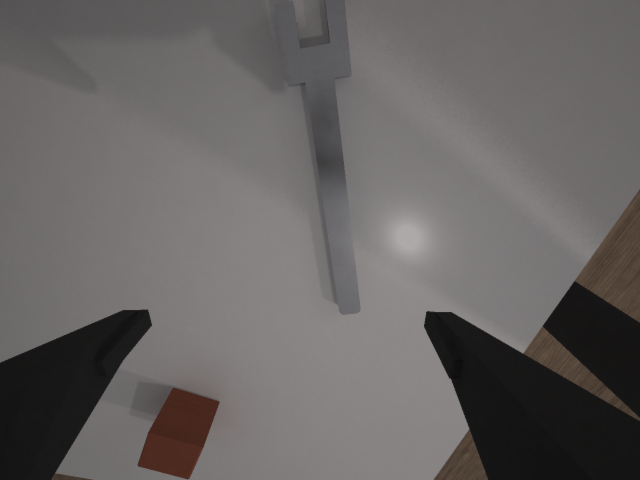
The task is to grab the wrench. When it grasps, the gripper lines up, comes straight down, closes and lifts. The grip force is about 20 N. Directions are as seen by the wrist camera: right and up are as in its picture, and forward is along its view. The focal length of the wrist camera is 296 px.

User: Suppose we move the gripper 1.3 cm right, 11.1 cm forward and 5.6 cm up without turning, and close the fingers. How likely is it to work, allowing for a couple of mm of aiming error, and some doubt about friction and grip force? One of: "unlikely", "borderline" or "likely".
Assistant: likely

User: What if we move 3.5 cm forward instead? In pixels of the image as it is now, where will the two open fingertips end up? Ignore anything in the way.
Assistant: [198, 295] and [395, 296]

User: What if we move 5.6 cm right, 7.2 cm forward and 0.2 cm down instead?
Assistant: [328, 285] and [480, 286]

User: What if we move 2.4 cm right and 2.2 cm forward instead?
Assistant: [246, 301] and [467, 303]

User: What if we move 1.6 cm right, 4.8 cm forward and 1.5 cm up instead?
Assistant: [243, 258] and [421, 259]

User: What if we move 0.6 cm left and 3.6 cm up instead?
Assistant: [130, 199] and [403, 201]

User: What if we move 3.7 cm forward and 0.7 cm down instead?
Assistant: [200, 311] and [393, 312]
